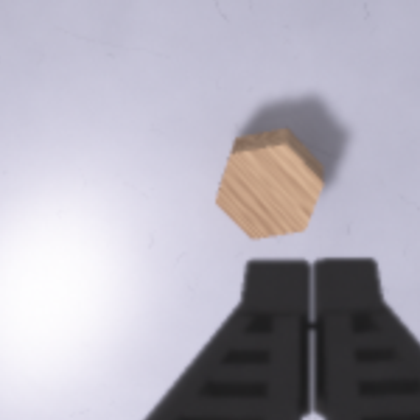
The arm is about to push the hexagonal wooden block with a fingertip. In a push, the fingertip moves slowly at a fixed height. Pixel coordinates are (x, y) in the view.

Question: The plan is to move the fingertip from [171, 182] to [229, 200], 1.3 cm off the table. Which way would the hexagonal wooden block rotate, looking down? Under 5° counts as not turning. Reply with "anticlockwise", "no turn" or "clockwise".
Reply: anticlockwise
